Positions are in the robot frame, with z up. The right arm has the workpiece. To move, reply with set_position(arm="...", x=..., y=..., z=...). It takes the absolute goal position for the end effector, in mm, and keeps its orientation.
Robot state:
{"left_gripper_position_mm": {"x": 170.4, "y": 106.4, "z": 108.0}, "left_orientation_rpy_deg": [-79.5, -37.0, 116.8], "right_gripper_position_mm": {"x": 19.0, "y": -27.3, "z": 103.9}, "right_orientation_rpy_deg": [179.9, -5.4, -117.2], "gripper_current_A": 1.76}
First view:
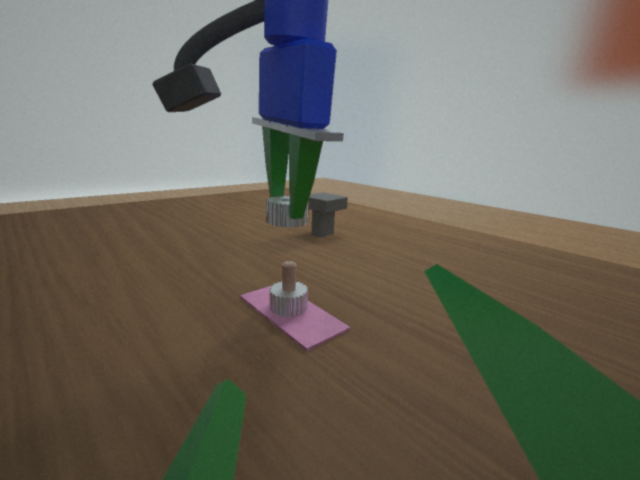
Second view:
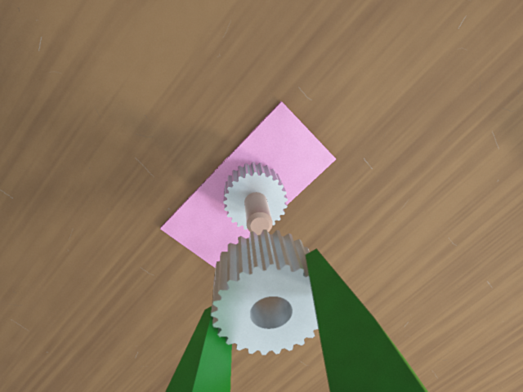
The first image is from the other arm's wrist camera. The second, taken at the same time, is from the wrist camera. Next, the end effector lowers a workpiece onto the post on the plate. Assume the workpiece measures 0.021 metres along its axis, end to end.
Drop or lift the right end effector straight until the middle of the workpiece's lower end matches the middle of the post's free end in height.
set_position(arm="right", x=19.0, y=-27.3, z=62.7)
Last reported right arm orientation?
[179.9, -5.4, -117.2]
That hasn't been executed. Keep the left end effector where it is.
set_position(arm="left", x=170.4, y=106.4, z=108.0)
